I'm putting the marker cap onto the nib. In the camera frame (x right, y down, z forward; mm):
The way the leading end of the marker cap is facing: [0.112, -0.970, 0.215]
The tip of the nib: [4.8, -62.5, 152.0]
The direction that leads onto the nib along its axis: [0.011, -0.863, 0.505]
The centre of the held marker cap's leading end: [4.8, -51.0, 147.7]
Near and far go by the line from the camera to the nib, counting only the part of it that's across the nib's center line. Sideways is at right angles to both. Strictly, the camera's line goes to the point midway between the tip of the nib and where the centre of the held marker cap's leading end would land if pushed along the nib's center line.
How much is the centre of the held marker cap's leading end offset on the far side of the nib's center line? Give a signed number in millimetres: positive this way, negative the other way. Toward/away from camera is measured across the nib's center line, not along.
2.1
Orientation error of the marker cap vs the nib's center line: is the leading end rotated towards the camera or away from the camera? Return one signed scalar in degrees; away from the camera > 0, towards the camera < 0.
-18
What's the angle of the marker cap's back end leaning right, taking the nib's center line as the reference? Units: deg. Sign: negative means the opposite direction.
-6
